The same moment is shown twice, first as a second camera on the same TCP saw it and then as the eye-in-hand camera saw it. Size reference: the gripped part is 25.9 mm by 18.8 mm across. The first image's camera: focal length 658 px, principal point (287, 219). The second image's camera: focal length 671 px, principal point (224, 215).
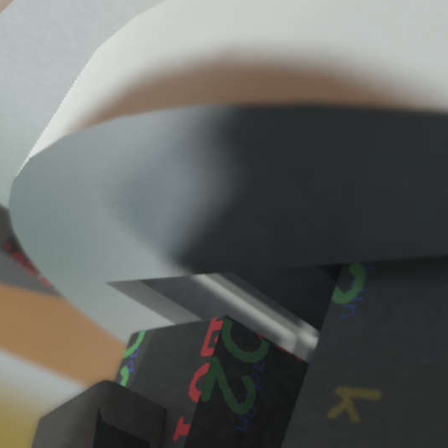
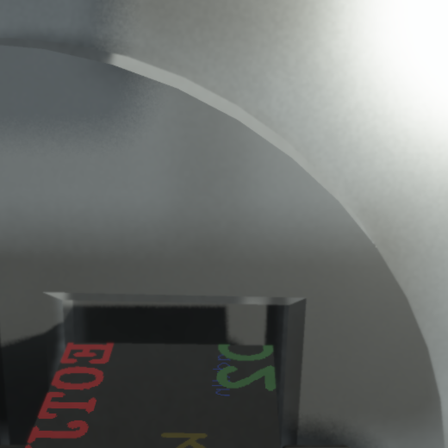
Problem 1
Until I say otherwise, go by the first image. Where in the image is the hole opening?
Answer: (262, 342)
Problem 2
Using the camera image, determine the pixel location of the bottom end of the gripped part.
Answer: (255, 364)
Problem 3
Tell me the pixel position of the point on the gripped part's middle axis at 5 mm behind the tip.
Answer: (244, 403)
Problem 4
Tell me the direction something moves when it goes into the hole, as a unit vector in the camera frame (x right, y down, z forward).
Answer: [0.33, -0.84, 0.42]
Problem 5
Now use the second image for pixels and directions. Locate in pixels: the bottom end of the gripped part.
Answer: (173, 400)
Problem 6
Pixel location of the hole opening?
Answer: (174, 386)
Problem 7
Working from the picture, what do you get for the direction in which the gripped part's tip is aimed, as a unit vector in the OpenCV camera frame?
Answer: [0.02, -0.40, 0.92]
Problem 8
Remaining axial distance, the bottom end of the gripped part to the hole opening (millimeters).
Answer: 3.0 mm
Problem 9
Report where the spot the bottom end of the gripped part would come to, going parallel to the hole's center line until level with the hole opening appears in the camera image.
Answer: (174, 388)
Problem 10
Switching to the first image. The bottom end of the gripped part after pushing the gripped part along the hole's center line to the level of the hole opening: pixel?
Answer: (263, 342)
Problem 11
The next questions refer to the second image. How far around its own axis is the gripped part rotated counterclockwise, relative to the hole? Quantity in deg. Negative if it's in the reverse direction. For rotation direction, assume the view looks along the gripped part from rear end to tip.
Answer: 1
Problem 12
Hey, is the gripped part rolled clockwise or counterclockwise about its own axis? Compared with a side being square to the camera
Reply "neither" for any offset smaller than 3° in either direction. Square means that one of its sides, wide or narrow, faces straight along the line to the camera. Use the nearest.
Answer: Counterclockwise
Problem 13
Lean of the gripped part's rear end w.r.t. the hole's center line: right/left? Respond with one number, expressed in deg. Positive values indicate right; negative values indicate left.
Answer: -1
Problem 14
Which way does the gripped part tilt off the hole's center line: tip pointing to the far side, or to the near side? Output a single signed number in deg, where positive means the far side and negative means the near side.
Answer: -7
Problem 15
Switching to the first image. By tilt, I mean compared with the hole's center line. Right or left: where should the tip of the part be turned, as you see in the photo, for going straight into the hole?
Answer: right
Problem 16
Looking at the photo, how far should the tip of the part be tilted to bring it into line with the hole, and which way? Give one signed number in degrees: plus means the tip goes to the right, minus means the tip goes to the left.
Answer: 5°
